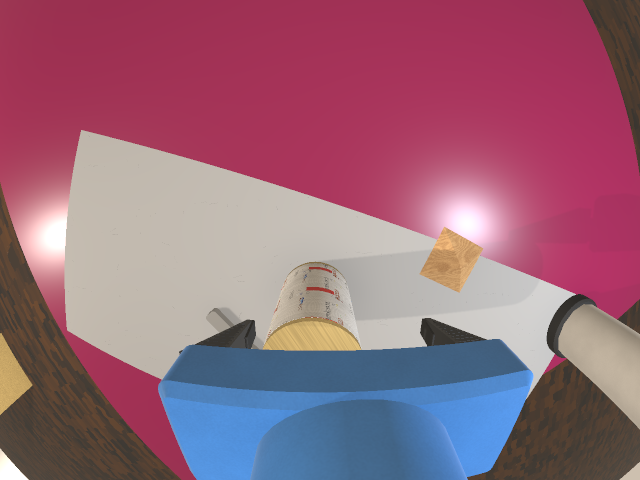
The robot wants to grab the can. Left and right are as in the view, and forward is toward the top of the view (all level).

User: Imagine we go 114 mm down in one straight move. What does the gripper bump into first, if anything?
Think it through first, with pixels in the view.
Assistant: Path of the gripper's tip: (339, 328) to (332, 266)
Height above the table: 132 mm to 17 mm
After 65 mm, the body of the gripper hits the can at (342, 329).
Answer: The can
